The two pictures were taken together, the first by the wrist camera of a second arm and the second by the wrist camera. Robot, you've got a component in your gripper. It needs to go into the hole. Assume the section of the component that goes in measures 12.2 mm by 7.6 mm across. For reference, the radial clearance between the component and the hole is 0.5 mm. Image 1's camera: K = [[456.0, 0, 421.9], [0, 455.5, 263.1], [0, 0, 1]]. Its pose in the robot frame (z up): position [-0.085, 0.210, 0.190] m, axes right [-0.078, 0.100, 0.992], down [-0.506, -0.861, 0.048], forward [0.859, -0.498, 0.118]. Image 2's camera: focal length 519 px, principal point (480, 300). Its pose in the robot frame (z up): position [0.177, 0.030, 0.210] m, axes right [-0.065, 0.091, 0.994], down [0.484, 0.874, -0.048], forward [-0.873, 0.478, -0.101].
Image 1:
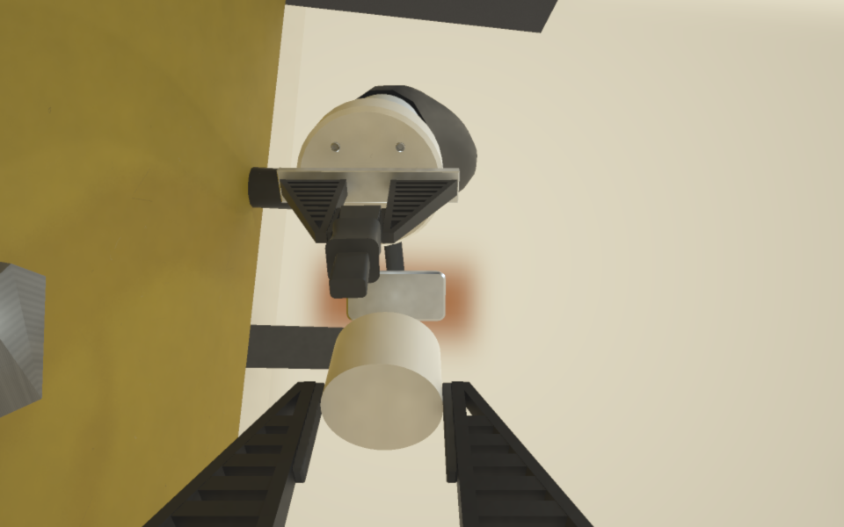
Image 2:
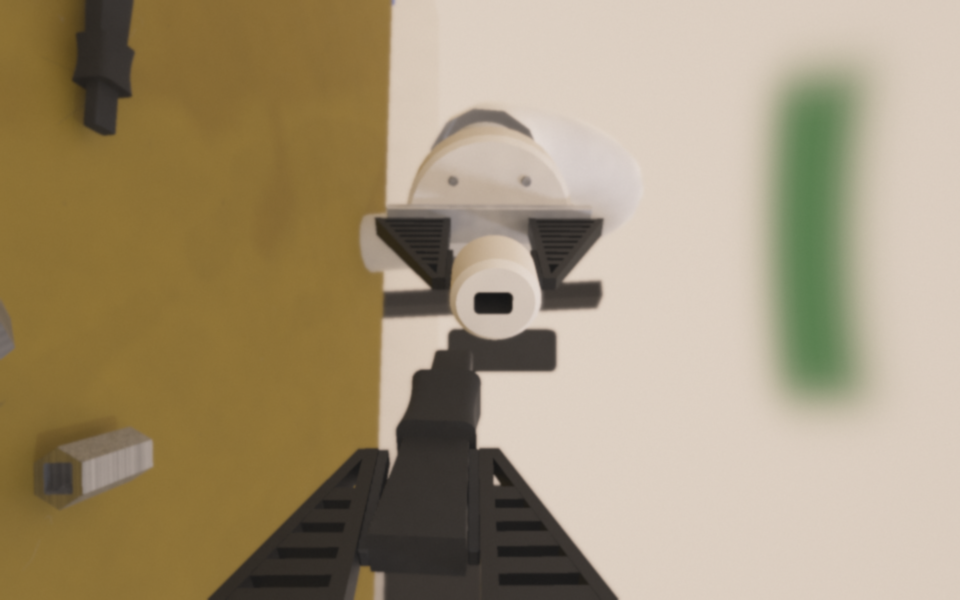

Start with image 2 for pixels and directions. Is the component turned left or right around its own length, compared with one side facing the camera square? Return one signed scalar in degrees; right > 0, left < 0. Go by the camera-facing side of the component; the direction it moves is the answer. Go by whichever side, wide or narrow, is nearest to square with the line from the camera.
-10.0

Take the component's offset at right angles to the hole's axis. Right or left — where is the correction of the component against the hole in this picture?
Right

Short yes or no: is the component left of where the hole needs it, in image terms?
Yes

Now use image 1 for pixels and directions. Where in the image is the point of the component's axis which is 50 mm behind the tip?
(358, 233)

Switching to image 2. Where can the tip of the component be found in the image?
(453, 359)

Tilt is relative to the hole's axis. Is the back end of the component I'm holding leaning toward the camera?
Yes.

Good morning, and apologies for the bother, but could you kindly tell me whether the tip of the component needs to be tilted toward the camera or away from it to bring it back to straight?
Toward

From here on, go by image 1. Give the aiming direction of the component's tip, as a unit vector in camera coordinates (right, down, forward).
[0.06, 0.42, -0.91]

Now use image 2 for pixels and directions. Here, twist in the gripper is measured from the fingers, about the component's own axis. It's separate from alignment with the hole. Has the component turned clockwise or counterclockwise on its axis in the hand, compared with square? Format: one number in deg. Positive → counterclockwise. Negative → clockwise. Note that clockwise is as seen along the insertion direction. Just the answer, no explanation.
-0.2

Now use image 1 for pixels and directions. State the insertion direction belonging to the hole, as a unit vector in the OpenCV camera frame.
[0.00, 0.50, -0.87]

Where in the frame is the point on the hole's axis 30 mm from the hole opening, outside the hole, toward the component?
(391, 295)

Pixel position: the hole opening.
(385, 350)

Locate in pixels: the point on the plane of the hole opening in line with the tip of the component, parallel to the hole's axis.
(339, 322)

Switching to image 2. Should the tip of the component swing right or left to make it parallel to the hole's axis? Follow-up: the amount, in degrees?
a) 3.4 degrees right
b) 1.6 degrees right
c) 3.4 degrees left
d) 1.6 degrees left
c

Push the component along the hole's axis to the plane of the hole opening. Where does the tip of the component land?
(455, 329)

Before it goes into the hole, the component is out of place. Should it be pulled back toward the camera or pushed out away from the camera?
Pulled back

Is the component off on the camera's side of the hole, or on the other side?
the other side

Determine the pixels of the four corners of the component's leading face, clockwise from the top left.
(435, 349), (471, 350), (471, 369), (436, 368)

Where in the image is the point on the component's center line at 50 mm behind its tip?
(433, 466)

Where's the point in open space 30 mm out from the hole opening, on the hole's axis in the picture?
(496, 353)

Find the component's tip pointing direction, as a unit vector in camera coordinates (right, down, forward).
[0.05, -0.40, 0.92]

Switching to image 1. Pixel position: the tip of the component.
(347, 288)

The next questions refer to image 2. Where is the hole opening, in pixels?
(493, 303)

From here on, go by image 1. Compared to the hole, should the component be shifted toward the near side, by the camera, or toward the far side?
Toward the far side, 8 mm.
